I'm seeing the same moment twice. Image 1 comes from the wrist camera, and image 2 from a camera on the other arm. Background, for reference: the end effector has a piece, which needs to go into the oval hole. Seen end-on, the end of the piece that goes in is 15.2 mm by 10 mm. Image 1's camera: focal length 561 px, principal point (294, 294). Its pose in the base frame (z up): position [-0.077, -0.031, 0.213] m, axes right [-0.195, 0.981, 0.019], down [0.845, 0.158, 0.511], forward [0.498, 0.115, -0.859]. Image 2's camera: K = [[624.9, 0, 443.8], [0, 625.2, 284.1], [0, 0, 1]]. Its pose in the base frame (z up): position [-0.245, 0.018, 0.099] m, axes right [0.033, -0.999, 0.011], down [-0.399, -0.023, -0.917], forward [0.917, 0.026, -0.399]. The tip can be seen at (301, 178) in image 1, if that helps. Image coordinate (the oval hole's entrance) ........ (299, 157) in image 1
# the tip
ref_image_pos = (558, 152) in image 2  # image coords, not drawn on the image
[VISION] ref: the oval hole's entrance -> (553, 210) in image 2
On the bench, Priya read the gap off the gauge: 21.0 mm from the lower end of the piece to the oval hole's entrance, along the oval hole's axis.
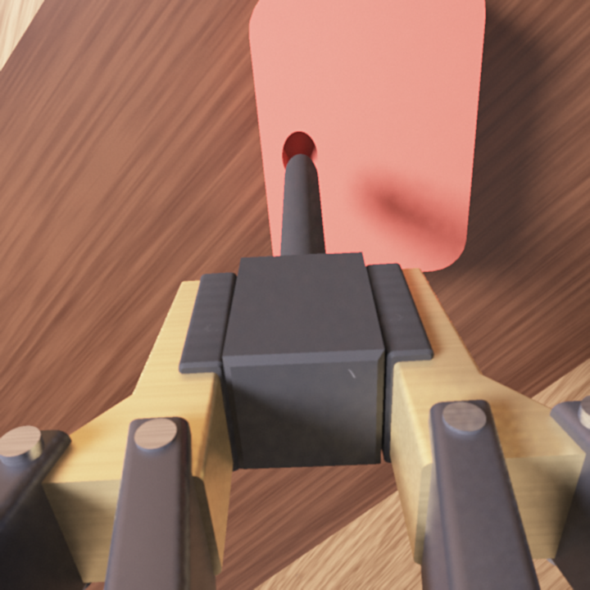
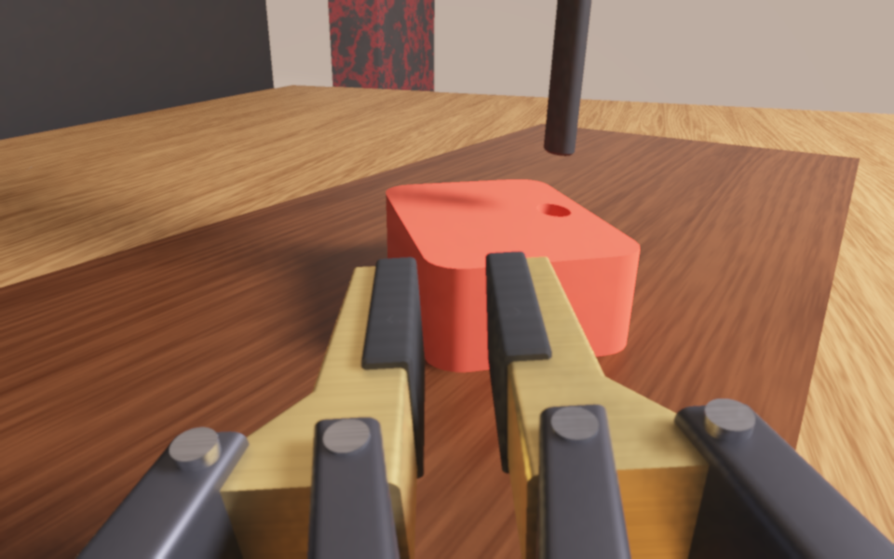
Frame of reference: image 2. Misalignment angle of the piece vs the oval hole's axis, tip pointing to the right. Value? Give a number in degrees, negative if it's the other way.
-1

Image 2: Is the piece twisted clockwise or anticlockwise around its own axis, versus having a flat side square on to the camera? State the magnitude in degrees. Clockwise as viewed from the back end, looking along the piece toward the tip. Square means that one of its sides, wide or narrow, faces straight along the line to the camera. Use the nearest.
Anticlockwise, 23°

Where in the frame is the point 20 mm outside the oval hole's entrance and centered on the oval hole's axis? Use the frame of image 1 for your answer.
(301, 177)

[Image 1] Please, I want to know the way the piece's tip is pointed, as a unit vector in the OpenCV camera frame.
[0.00, -0.51, 0.86]

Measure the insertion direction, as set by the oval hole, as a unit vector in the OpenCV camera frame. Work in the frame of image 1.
[-0.02, -0.51, 0.86]

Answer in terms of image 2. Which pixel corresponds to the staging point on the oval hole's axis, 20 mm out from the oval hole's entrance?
(558, 155)

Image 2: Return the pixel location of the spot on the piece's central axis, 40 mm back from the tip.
(571, 29)

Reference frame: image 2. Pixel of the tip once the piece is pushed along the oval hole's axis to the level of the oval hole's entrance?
(553, 210)

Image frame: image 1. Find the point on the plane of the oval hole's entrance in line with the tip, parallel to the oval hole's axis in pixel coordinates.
(299, 157)
